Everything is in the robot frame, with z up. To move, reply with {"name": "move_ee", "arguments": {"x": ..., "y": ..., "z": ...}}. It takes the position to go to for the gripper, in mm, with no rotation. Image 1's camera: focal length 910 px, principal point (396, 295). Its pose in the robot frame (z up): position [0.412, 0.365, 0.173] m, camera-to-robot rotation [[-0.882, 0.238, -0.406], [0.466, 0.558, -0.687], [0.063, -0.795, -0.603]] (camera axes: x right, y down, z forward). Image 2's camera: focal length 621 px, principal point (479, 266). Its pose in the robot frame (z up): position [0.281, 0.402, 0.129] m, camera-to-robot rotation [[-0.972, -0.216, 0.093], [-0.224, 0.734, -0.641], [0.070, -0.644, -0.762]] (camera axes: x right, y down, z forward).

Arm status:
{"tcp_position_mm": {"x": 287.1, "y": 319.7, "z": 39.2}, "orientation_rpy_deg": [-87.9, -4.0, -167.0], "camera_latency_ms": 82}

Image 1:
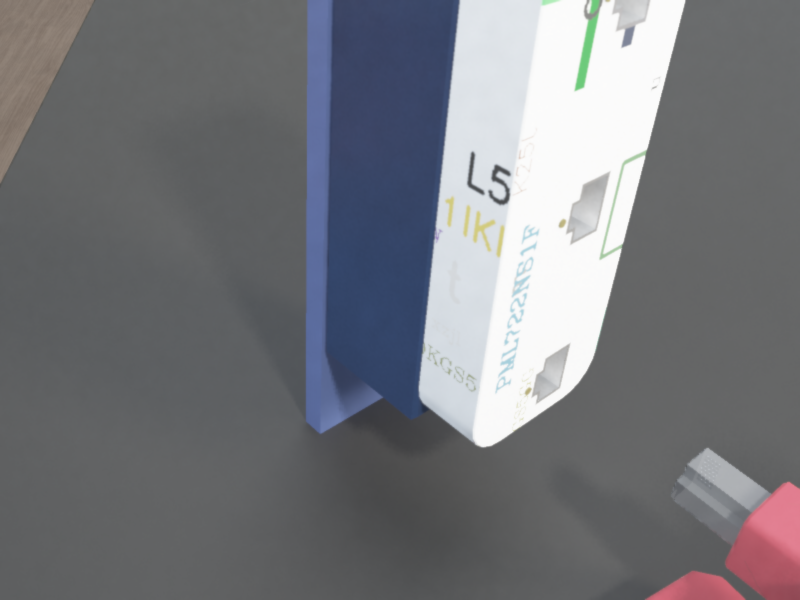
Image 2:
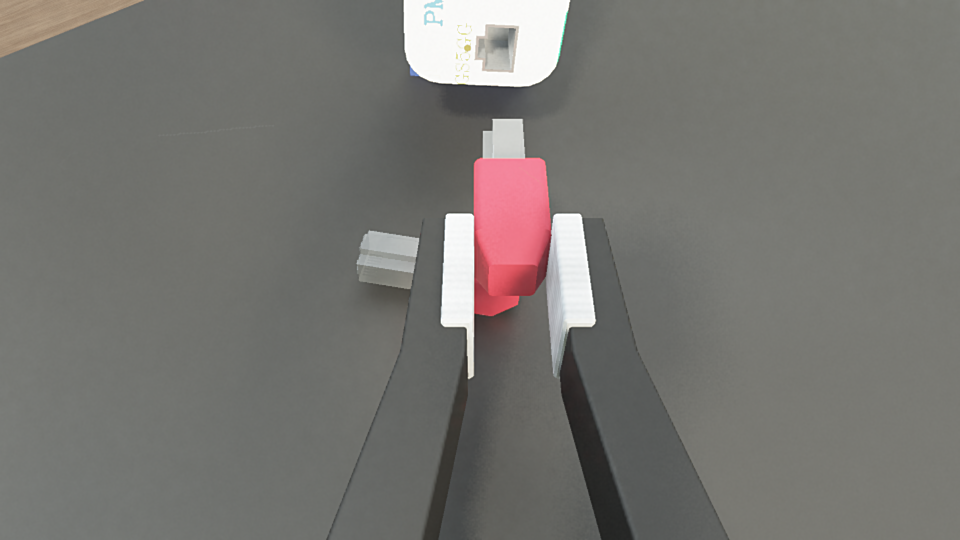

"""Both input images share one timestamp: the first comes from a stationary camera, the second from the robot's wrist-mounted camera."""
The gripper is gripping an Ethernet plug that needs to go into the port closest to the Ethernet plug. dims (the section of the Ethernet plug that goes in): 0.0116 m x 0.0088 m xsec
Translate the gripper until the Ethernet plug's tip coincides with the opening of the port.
{"name": "move_ee", "arguments": {"x": 296.1, "y": 285.0, "z": 40.6}}
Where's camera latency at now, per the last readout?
82 ms
